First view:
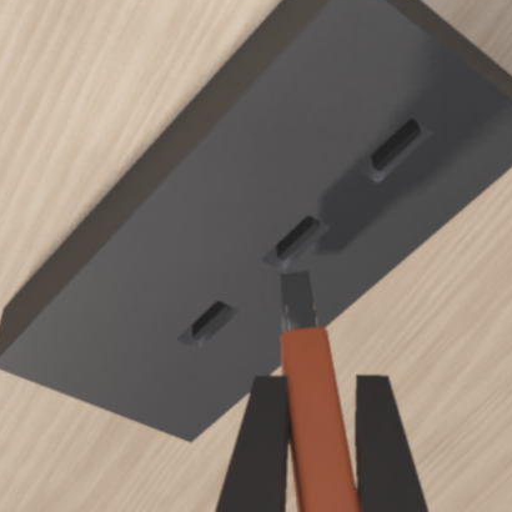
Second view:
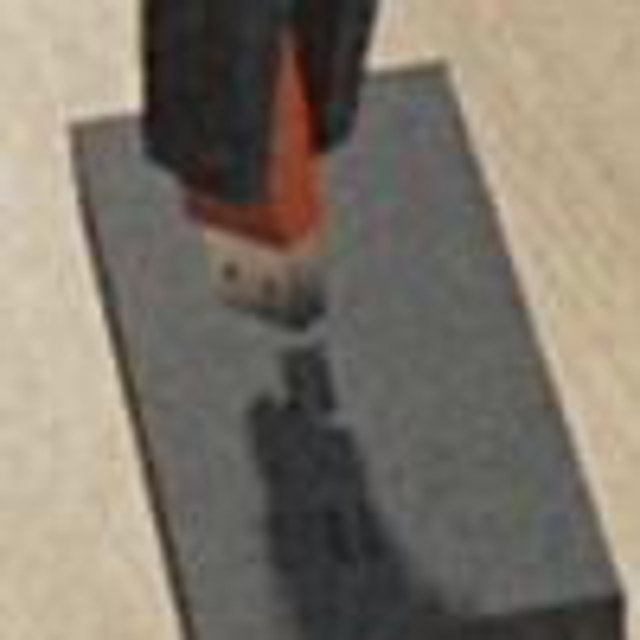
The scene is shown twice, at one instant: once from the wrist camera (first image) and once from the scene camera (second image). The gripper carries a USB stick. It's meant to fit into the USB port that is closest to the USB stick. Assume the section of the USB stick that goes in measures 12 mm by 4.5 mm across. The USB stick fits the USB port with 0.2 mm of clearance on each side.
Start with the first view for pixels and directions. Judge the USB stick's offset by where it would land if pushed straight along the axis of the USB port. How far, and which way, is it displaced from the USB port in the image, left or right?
1.2 mm left

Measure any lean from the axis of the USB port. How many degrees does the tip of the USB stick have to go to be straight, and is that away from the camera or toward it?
4°, away from the camera

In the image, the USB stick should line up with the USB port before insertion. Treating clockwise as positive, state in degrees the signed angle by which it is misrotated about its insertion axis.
-41°

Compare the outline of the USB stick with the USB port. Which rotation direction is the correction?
Clockwise

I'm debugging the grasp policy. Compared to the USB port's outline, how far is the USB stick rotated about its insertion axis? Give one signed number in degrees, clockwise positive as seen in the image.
-41°

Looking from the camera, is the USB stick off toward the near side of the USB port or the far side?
Far side

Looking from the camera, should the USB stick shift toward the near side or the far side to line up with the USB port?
Near side
